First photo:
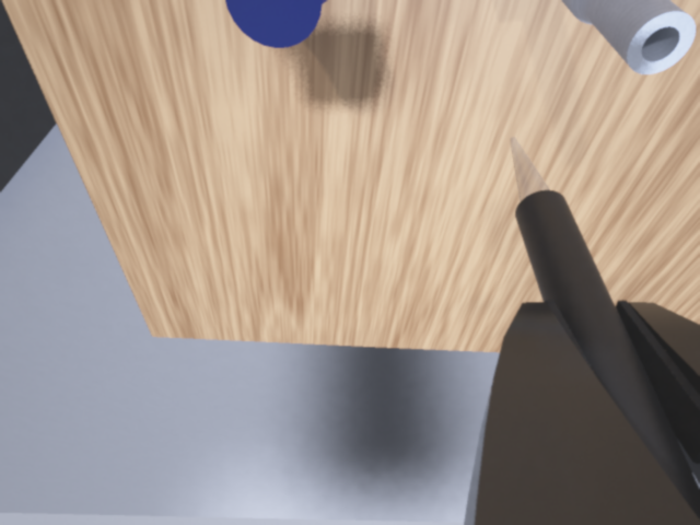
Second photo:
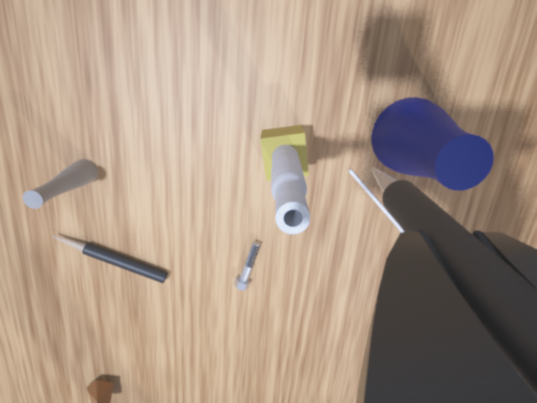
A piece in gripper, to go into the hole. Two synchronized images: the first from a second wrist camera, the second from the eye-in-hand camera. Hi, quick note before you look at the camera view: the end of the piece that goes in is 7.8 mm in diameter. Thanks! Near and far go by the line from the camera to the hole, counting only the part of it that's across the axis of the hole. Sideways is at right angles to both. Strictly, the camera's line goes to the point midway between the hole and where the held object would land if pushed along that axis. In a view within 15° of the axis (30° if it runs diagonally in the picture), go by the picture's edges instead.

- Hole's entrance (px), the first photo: [660, 44]
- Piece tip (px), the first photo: [512, 139]
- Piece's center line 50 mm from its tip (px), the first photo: [568, 280]
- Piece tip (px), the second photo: [372, 168]
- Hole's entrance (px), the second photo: [292, 218]
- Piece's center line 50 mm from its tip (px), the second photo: [428, 226]
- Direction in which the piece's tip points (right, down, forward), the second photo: [-0.02, -0.38, 0.93]
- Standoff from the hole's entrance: 5 mm
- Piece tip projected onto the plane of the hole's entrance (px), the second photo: [369, 165]
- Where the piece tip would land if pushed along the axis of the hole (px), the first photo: [508, 129]

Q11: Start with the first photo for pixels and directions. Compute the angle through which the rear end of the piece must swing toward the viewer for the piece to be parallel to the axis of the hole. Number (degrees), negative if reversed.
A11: -2

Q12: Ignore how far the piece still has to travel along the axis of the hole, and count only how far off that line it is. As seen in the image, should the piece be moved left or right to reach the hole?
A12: Right

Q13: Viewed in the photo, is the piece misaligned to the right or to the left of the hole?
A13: Left
